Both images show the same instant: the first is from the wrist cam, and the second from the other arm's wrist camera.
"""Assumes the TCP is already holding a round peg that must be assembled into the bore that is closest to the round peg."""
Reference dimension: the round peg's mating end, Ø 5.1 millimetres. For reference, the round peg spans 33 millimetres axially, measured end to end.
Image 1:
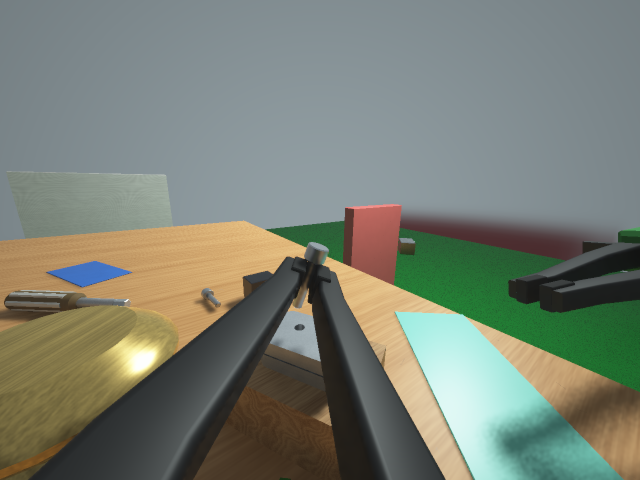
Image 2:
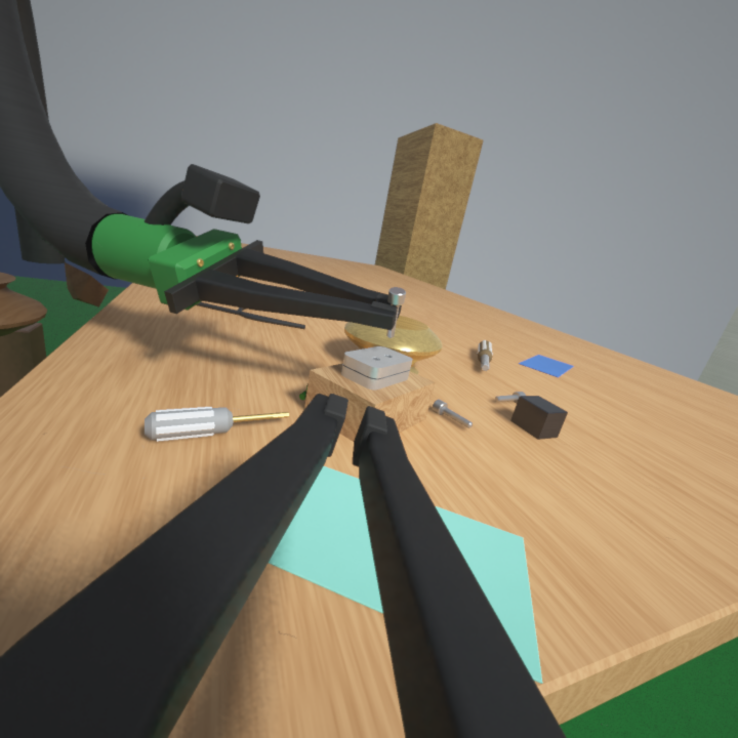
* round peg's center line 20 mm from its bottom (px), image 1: (309, 271)
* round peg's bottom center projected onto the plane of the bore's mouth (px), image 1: (296, 329)
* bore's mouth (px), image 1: (299, 327)
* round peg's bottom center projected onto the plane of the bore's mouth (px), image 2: (386, 354)
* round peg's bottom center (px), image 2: (390, 336)
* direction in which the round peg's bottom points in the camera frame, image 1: [-0.34, 0.91, 0.22]
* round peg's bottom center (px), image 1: (296, 306)

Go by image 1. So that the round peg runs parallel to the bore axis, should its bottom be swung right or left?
right

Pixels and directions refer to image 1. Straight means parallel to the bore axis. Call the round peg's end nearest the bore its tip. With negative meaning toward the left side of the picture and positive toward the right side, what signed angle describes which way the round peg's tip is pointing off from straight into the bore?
-19°
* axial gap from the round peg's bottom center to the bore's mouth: 13.1 mm
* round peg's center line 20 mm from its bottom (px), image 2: (394, 310)
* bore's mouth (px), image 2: (388, 356)
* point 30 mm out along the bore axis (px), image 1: (299, 273)
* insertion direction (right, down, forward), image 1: [-0.02, 0.97, 0.24]
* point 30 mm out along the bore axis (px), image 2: (397, 312)
